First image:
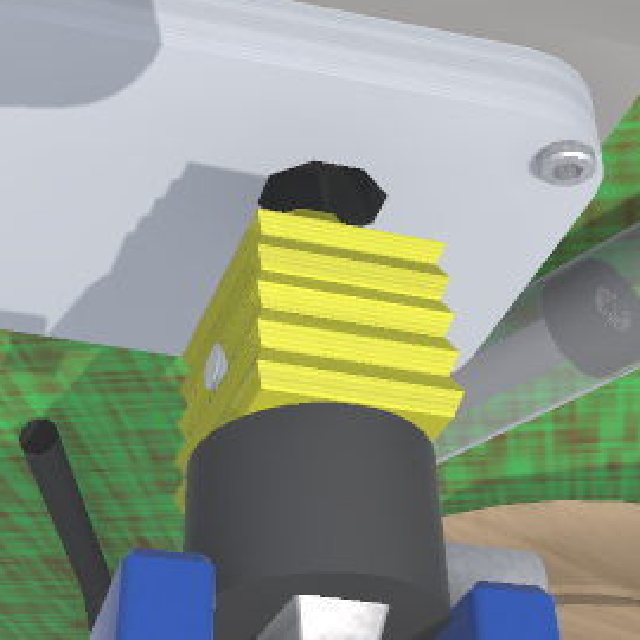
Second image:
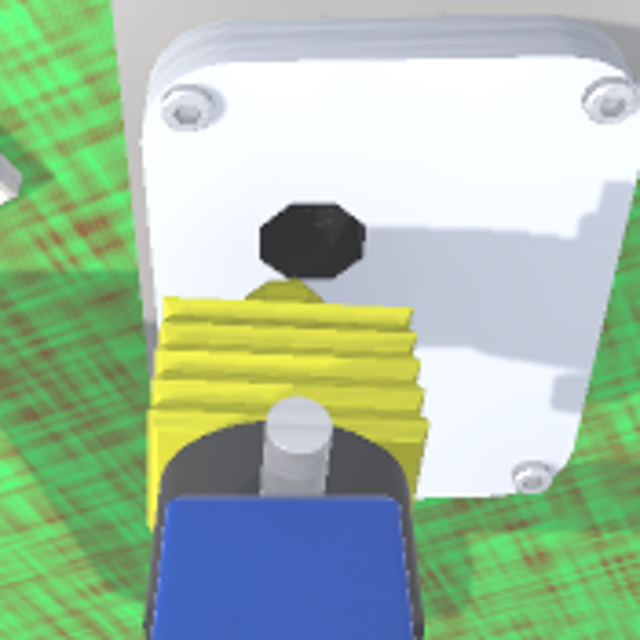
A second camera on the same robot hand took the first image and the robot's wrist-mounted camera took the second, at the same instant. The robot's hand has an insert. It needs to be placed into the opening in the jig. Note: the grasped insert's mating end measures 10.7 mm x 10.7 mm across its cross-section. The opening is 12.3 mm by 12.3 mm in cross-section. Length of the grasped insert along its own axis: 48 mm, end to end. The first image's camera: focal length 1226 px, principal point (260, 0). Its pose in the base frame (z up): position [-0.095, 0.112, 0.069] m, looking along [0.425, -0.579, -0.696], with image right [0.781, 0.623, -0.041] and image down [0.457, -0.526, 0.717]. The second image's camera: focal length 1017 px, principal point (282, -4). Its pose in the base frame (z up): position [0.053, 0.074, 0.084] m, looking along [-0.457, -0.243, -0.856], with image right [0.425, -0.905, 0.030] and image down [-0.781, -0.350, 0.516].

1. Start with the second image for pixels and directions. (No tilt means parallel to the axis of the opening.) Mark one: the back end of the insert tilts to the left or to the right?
left
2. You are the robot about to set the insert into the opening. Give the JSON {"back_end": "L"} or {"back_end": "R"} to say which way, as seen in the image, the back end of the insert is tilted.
{"back_end": "L"}
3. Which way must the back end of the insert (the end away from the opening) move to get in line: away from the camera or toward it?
Away from the camera
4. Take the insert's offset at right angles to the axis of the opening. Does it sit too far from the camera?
Yes.
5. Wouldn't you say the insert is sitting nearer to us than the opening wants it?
No
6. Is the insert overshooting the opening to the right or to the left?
left
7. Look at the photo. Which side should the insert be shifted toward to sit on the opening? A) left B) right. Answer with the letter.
B
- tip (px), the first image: (303, 235)
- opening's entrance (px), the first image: (322, 199)
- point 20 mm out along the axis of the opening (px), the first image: (320, 376)
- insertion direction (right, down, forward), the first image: [0.04, -0.72, 0.70]
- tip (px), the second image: (283, 306)
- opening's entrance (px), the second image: (312, 242)
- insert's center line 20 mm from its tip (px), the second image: (283, 458)
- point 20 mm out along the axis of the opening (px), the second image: (322, 381)
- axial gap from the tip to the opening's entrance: 7 mm
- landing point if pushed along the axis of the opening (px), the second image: (281, 260)
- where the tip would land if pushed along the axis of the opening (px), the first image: (304, 175)
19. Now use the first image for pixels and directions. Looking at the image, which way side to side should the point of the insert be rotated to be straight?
Right
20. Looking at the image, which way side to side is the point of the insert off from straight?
Left
